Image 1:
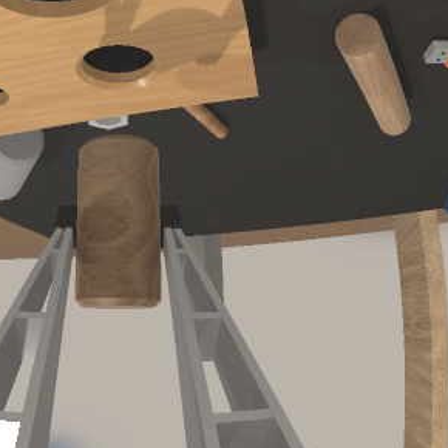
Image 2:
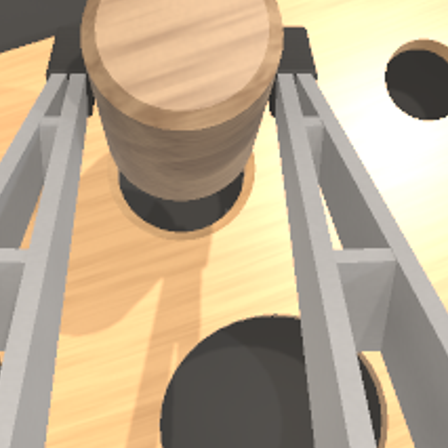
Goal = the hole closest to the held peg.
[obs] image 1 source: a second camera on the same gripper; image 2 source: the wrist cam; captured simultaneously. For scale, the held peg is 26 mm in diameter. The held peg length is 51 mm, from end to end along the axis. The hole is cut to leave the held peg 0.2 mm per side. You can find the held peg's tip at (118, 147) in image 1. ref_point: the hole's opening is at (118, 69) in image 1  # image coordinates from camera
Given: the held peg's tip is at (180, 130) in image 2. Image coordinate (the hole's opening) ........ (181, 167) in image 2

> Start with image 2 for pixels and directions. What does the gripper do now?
It's lined up and straight, so push it straight in.
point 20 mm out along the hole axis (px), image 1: (118, 119)
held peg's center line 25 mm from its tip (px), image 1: (118, 222)
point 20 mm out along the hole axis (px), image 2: (181, 144)
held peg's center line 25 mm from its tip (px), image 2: (181, 88)
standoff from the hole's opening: 30.2 mm
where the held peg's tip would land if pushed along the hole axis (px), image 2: (180, 167)
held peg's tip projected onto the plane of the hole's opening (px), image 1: (118, 69)
